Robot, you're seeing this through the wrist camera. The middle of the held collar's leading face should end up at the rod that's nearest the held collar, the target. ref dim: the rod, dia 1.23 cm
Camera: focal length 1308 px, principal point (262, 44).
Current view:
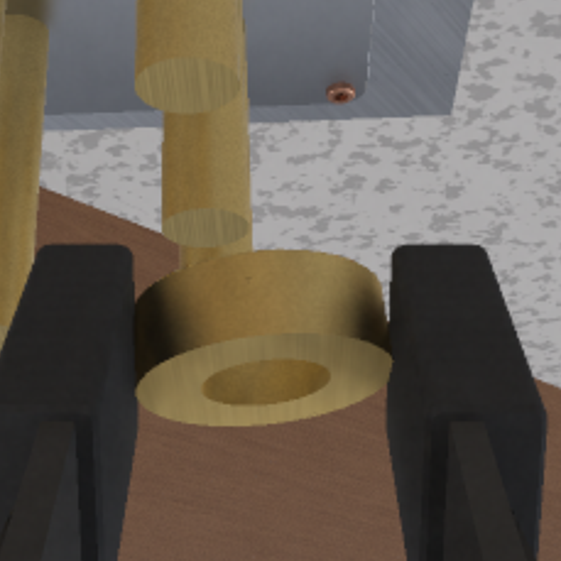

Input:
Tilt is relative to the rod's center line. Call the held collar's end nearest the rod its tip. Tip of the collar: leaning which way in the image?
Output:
Left
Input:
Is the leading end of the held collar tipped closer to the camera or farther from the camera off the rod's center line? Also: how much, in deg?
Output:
0 degrees
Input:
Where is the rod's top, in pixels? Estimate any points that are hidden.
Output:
(187, 86)
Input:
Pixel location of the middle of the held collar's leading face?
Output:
(257, 302)
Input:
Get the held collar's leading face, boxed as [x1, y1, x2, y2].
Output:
[132, 248, 381, 349]
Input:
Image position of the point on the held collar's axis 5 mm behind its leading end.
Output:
(262, 348)
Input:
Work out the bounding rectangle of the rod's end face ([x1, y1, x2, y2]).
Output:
[134, 57, 239, 113]
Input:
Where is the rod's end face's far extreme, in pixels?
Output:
(189, 113)
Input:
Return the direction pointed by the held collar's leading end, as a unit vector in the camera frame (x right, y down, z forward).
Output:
[-0.10, -0.82, 0.56]
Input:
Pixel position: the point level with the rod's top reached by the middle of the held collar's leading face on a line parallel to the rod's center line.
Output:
(250, 85)
